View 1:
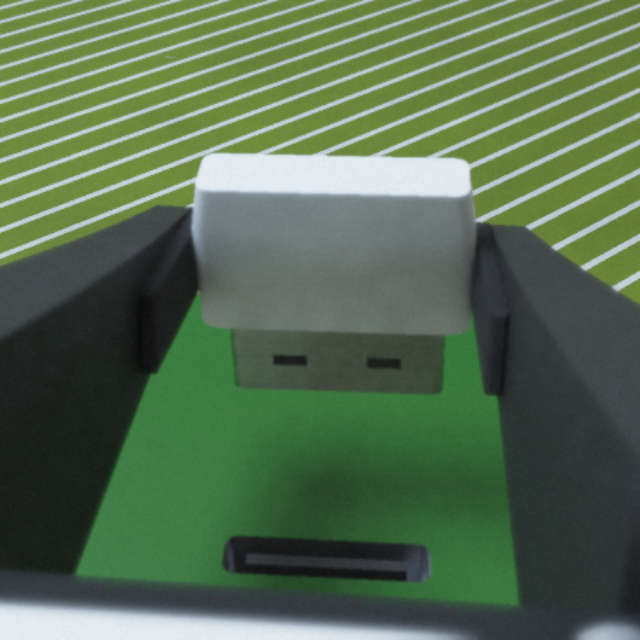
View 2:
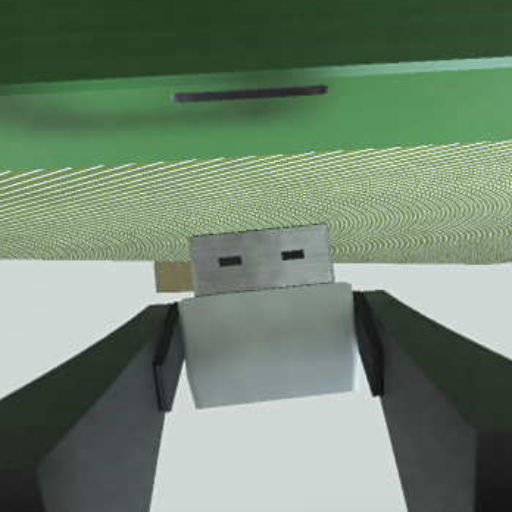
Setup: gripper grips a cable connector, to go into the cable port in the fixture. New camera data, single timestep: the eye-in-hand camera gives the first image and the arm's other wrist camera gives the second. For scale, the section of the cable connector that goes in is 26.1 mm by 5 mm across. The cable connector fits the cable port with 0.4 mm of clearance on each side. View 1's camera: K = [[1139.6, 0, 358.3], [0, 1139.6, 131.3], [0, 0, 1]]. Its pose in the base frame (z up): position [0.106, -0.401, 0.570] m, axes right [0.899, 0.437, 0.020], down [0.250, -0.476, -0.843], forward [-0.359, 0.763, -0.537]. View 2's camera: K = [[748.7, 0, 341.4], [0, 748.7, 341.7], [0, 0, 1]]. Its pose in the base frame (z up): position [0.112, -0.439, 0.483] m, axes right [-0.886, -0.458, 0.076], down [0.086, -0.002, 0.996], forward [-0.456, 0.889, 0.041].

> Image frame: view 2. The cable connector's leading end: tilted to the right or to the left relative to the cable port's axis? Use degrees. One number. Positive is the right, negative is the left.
-2

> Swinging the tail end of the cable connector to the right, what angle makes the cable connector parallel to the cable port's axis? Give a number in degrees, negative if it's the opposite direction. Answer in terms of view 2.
-2

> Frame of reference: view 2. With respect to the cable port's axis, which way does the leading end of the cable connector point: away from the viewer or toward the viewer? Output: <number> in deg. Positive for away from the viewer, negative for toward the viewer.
1

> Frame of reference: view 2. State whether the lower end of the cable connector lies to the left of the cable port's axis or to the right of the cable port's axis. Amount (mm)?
0.5 mm left

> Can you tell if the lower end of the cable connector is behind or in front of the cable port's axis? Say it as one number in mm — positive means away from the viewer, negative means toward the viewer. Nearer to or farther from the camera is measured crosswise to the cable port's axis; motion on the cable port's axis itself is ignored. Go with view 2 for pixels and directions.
9.9

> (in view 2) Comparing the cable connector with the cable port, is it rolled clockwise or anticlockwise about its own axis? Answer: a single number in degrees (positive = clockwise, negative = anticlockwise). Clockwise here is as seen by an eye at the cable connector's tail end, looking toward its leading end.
1
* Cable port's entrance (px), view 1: (326, 558)
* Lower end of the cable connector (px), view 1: (339, 378)
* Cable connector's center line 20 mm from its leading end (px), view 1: (335, 254)
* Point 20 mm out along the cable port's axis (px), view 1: (327, 451)
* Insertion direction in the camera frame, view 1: [-0.02, 0.84, 0.54]
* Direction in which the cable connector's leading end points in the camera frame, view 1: [0.01, 0.84, 0.55]
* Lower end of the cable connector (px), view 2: (258, 230)
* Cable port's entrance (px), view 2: (250, 93)
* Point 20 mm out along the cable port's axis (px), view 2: (260, 210)
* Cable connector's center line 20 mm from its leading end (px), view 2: (270, 337)
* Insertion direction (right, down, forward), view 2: [-0.08, -1.00, -0.04]
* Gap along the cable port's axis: 22.4 mm
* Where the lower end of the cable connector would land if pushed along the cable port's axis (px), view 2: (249, 109)
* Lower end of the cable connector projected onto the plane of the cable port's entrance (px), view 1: (337, 497)

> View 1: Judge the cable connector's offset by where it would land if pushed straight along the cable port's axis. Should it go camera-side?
Yes.

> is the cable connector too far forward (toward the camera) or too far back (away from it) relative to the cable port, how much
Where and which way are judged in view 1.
too far back, 9.8 mm
